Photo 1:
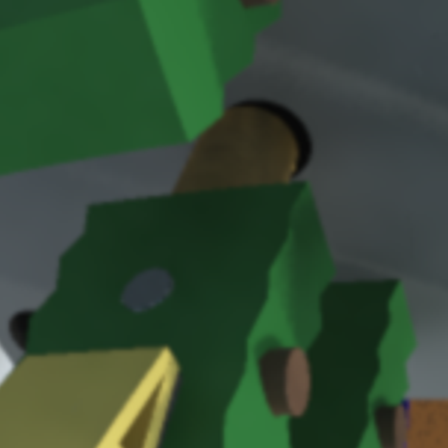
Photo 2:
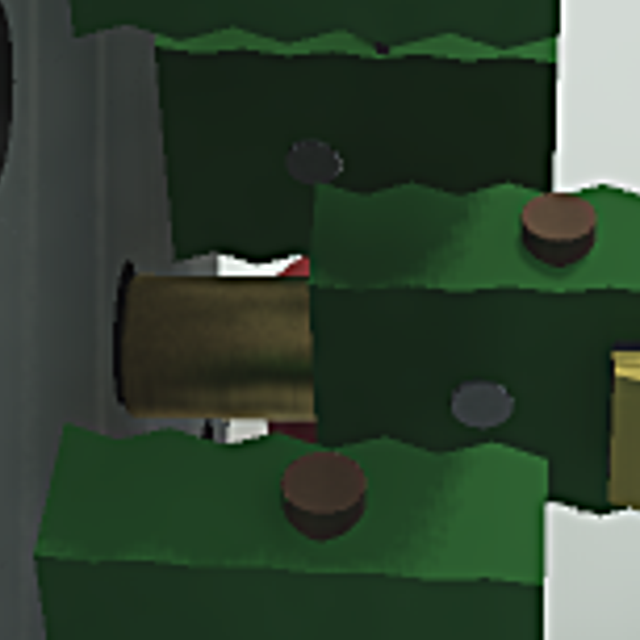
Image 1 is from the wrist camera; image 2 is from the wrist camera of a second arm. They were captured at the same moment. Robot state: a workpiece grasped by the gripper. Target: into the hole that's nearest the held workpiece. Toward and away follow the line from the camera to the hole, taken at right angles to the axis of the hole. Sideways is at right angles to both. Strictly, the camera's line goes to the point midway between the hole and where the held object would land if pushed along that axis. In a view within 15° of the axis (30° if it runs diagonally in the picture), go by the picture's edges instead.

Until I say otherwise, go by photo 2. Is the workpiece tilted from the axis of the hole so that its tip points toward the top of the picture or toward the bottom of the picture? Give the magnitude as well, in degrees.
1.7 deg down
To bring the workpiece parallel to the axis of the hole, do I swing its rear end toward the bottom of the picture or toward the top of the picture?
Down
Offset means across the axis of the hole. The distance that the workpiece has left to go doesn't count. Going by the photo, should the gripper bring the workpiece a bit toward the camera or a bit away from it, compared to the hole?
A bit toward the camera, 1 mm.
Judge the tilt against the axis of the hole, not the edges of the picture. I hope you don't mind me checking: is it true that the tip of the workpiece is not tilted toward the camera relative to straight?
No
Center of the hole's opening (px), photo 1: (262, 142)
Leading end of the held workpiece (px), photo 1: (249, 145)
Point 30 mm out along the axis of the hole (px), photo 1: (187, 309)
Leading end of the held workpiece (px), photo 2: (131, 346)
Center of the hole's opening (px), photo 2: (125, 332)
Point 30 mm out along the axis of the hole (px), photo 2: (454, 346)
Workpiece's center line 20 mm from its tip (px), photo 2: (349, 348)
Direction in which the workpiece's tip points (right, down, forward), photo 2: [-1.00, 0.00, 0.08]
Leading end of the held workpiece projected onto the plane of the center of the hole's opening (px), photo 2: (127, 346)
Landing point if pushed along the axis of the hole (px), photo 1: (250, 143)
